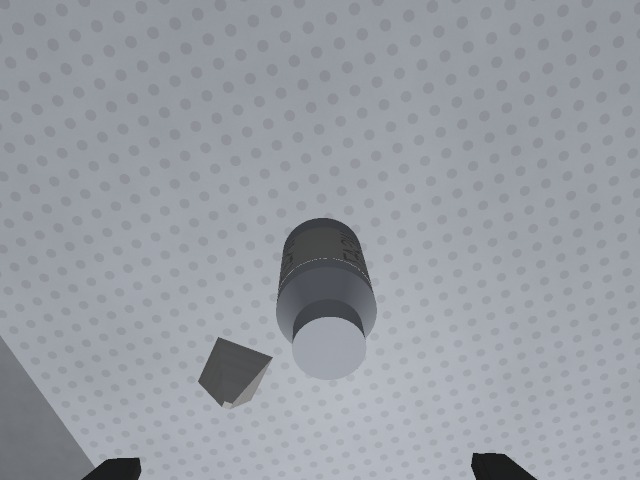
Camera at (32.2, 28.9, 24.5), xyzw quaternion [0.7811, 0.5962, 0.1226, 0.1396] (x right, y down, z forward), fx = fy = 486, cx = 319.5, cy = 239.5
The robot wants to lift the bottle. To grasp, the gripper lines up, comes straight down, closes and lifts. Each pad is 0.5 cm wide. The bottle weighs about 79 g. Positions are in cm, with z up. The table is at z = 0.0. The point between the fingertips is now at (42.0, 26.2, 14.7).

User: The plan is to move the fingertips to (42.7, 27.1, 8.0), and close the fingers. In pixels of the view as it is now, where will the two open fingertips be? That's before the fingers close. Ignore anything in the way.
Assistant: (222, 337) and (442, 336)

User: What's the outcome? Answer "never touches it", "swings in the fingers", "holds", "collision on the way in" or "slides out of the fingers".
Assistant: holds

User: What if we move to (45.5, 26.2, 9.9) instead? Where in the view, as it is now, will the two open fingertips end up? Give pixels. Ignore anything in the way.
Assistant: (217, 432) and (445, 429)

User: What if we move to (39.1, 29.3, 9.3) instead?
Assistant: (245, 256) and (499, 255)
